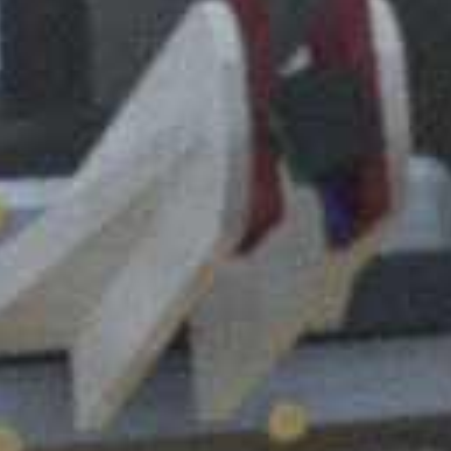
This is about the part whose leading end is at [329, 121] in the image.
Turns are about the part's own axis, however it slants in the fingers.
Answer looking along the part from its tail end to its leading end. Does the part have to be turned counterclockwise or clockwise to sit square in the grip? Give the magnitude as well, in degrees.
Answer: 21° counterclockwise

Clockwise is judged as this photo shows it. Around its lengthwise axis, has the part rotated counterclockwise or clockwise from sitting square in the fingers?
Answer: Counterclockwise

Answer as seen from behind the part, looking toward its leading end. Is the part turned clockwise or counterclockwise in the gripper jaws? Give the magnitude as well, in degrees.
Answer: 21° clockwise

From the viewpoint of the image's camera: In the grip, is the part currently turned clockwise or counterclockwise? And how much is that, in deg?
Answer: 21° counterclockwise
